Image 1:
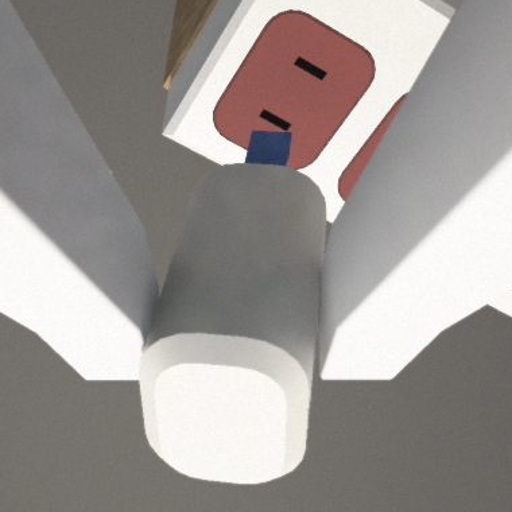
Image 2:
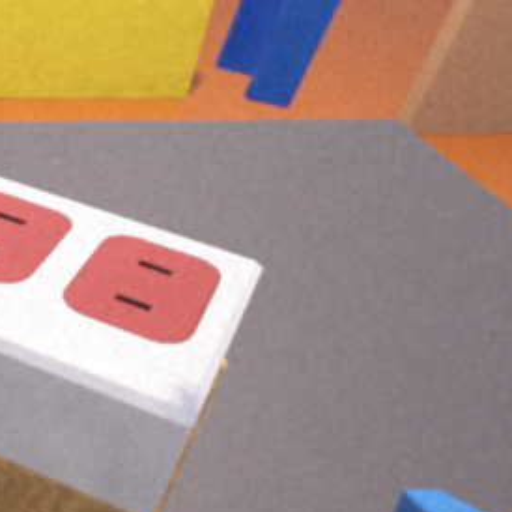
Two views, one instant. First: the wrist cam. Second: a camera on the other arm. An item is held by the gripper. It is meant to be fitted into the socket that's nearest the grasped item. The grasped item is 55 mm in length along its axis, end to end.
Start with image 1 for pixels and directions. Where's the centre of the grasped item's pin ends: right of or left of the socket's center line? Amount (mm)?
left, 5.0 mm
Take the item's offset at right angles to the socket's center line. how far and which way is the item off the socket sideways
5.0 mm left
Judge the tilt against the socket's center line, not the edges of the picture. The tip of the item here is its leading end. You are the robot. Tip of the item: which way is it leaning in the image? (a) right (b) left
a
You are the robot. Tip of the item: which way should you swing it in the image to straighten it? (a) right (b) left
b
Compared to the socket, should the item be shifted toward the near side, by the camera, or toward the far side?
Toward the far side, 4.1 mm.
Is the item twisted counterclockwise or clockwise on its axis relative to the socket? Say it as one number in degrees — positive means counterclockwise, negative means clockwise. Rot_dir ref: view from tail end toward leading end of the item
31
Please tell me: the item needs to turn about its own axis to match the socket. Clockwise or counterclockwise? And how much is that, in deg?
clockwise, 31°
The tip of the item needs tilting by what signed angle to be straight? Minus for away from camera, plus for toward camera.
-2°
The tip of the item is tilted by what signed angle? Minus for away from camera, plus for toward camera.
+2°
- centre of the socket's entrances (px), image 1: [292, 94]
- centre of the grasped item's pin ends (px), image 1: [271, 168]
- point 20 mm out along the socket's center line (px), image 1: [298, 141]
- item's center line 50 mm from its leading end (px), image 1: [227, 393]
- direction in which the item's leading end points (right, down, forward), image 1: [0.15, -0.65, 0.75]
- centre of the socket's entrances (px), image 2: [144, 284]
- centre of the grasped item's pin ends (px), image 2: [249, 87]
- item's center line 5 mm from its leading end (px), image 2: [266, 48]
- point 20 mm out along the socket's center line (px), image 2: [174, 180]
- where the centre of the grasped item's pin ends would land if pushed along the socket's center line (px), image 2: [178, 296]
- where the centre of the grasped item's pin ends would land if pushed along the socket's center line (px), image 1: [265, 78]
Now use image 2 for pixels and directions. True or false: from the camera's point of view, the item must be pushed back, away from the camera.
True
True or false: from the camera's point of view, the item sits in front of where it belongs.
True
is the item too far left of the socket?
no
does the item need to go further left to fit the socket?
yes
